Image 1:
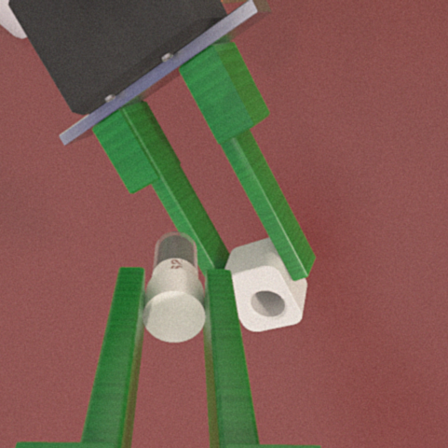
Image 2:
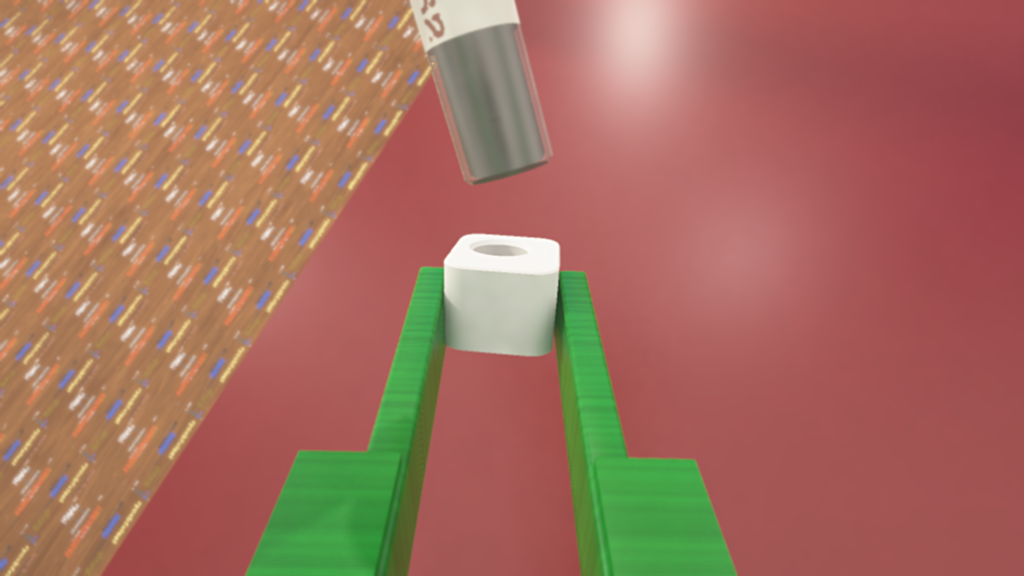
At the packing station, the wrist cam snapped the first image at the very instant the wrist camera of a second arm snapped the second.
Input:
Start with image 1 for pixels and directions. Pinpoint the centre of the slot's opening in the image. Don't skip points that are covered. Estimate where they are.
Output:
[267, 305]
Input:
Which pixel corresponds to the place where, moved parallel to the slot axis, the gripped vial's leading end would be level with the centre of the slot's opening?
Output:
[196, 209]
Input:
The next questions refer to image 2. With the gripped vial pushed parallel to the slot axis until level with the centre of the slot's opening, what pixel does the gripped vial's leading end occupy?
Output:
[502, 327]
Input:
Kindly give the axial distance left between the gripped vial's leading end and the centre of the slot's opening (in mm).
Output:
30.3
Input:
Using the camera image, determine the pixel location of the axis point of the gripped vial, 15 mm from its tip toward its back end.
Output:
[486, 87]
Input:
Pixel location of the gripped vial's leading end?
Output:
[510, 172]
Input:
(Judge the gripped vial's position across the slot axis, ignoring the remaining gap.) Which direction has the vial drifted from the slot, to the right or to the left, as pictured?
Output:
It has drifted to the right.
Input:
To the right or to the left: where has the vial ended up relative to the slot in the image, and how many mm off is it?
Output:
To the right, 1.3 mm
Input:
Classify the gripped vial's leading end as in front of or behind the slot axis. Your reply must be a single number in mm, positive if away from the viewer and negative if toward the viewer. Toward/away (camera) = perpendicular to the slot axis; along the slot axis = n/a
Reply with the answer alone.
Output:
-60.4
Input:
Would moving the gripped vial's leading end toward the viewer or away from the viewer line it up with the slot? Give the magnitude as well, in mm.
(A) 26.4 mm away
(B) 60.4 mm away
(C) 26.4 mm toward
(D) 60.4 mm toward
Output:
B
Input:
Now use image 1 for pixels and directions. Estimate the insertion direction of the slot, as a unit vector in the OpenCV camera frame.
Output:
[0.27, -0.60, 0.75]
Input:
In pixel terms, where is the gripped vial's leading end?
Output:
[176, 249]
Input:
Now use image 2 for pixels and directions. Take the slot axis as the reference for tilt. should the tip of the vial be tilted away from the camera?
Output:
yes
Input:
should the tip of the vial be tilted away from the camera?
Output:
yes
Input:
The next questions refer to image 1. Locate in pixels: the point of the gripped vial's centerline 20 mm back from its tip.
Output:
[175, 274]
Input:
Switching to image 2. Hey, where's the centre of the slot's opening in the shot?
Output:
[500, 247]
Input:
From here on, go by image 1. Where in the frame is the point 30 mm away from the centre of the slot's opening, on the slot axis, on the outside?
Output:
[256, 350]
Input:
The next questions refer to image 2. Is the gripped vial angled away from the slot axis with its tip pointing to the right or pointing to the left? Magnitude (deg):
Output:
19° right
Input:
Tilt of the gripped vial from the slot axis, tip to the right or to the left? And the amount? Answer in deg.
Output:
19° right
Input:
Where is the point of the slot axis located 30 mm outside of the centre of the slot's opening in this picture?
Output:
[505, 146]
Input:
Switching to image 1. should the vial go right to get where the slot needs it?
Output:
yes
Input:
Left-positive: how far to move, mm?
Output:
-45.8 mm
